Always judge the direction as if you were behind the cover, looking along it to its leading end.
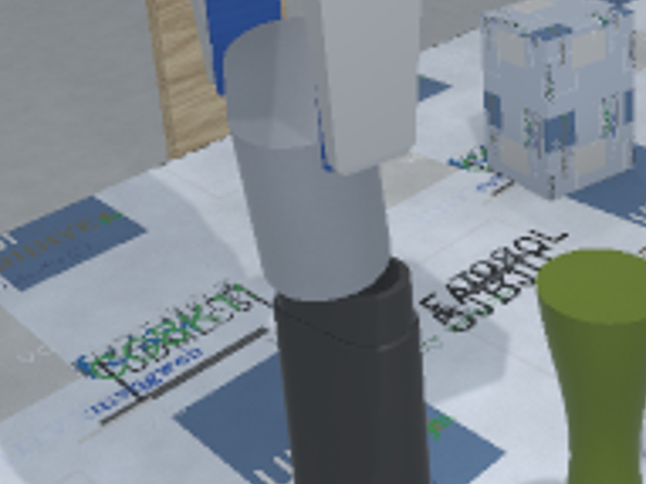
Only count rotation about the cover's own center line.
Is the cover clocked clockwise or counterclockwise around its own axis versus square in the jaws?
Clockwise

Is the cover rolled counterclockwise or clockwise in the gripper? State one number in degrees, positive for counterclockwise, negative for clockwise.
-26
